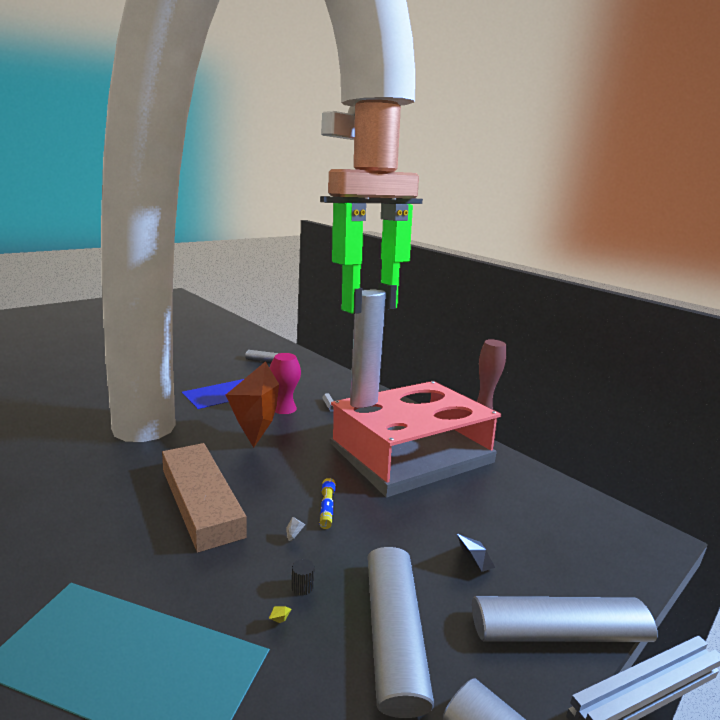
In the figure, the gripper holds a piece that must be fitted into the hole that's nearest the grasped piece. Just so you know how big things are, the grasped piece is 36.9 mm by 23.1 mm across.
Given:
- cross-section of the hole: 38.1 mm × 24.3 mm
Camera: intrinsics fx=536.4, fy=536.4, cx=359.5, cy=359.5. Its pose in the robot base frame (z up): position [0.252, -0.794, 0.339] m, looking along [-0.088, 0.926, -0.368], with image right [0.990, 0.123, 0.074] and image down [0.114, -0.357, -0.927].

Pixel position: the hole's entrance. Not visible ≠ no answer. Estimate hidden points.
x=368, y=408
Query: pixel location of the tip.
x=364, y=403
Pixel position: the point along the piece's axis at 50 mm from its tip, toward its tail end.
x=366, y=363
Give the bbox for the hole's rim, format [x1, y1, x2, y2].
[353, 403, 382, 413]
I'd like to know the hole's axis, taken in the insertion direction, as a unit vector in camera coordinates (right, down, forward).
[-0.03, 0.95, 0.31]
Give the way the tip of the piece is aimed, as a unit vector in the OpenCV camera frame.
[-0.05, 0.93, 0.36]
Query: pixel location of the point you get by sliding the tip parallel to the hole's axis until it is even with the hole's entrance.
x=363, y=405
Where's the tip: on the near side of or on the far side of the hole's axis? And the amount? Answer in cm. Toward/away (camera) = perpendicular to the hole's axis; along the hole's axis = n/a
Unclear from this view: somewhere between 0.50 cm to the far side and 1.80 cm to the far side. A closer look or another angle would help.
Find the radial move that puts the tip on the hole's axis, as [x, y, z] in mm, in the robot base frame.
[5.9, -7.0, 0.7]
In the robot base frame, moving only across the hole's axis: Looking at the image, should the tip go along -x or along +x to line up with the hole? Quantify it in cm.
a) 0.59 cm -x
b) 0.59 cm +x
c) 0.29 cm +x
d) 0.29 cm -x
b
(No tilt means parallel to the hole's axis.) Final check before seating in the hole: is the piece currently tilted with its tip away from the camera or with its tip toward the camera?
It is tilted with its tip 3° away from the camera.
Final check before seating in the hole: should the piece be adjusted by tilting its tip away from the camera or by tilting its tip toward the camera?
It should be adjusted by tilting its tip 3° toward the camera.
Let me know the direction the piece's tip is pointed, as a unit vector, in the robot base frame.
[0.02, -0.01, -1.00]
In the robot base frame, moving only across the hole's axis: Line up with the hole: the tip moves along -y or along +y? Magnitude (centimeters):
Unclear from this view: somewhere between 1.20 cm -y and 0.10 cm +y. A closer look or another angle would help.
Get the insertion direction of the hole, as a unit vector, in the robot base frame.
[0.05, -0.06, -1.00]
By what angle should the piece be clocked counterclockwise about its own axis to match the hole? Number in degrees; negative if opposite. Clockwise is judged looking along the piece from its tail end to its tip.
-2
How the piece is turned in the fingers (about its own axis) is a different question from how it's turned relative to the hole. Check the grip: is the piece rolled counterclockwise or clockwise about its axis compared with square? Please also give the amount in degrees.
0°
